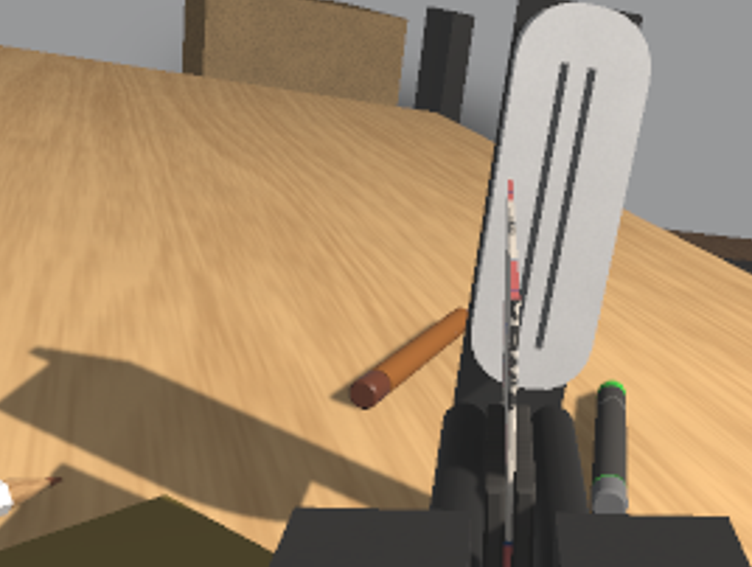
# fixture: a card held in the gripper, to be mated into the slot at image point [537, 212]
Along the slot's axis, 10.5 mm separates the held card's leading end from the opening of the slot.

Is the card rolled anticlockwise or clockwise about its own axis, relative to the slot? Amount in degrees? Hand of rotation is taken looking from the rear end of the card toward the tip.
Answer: 8° anticlockwise
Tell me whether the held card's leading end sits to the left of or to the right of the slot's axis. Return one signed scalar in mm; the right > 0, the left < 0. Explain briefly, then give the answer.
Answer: Tip at (506, 323), slot at (537, 212)
Gap along the axis ≈ 10.5 mm
Pushed straight in, it lands at (505, 308)
Its miss has a component of 32.3 px to the left
Scale that way ≈ 5.05 px/mm
Offset = 32.3 / 5.05 = 6.4 mm
Final answer: -6.4
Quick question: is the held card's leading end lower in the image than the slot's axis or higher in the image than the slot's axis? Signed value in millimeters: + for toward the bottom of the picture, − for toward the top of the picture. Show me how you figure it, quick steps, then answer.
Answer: Tip at (506, 323), slot at (537, 212)
Gap along the axis ≈ 10.5 mm
Pushed straight in, it lands at (505, 308)
Its miss has a component of 96.5 px toward the bottom of the picture
Scale that way ≈ 5.03 px/mm
Offset = 96.5 / 5.03 = 19.2 mm
Final answer: 19.2
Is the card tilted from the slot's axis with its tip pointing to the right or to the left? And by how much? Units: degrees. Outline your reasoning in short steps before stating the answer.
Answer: Tip at (506, 323)
50 mm back along its center line: (507, 417)
If it were straight, that would be at (507, 417)
The difference has a component of 0.0 px to the right
At about 6.81 px/mm, that's 0.0 / 6.81 = 0.0 mm
Its rear end leans asin(0.0 / 50) = 0° that way
Final answer: 0°
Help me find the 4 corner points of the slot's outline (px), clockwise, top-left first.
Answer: (560, 66), (568, 68), (517, 342), (510, 341)
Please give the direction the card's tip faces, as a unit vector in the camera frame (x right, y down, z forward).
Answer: [-0.02, -0.41, 0.91]
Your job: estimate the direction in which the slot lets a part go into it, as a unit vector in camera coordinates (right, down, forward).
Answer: [-0.02, -0.41, 0.91]
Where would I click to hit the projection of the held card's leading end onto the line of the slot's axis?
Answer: (539, 222)
